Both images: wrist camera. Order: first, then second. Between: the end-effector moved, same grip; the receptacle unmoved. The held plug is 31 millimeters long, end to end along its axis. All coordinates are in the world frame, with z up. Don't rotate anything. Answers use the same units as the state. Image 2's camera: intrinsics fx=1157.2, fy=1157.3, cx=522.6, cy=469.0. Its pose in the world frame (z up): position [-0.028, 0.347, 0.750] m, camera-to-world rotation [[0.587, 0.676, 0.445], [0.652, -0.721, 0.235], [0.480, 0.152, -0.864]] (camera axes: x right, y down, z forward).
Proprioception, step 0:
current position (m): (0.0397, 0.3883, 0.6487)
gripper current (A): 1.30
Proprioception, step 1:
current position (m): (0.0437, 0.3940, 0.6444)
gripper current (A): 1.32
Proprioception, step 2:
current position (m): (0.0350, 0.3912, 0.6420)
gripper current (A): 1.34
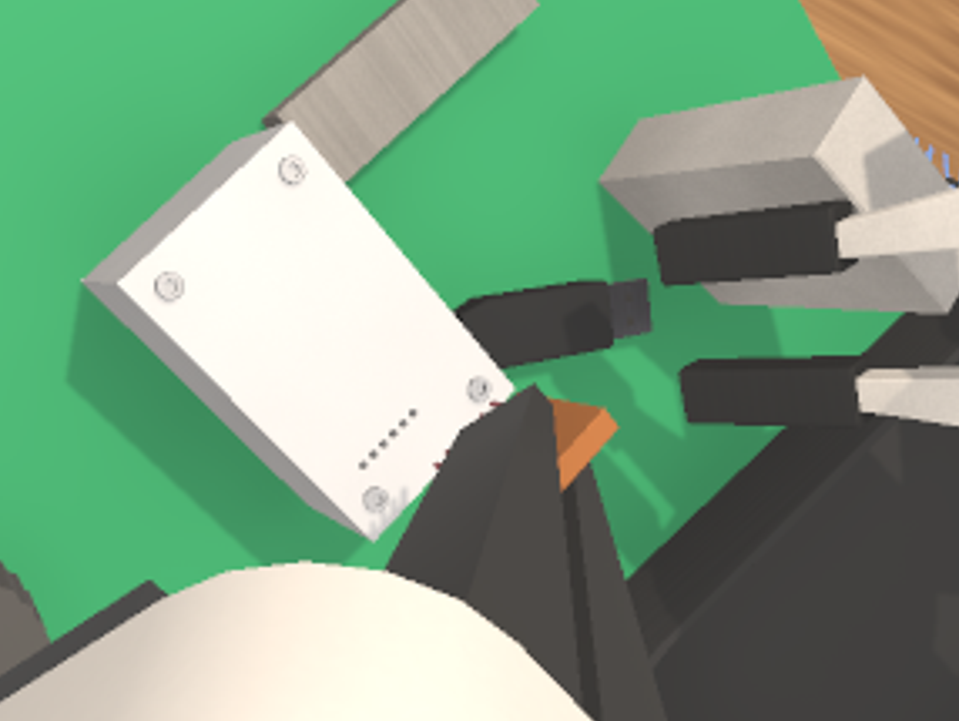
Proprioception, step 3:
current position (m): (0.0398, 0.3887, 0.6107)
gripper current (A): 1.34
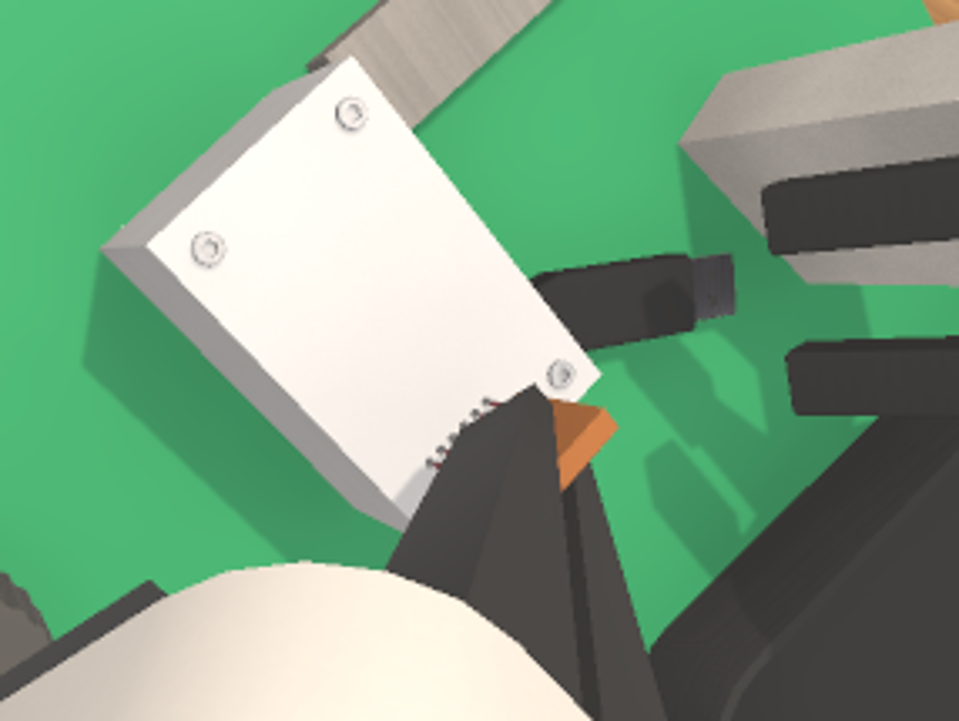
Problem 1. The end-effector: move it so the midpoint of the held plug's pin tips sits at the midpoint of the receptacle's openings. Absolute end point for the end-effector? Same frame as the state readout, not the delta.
(0.0398, 0.3887, 0.6086)
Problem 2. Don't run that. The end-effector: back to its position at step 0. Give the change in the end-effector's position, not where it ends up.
(-0.0001, -0.0004, 0.0380)
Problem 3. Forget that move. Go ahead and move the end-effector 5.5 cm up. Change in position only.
(0.0000, 0.0000, 0.0550)
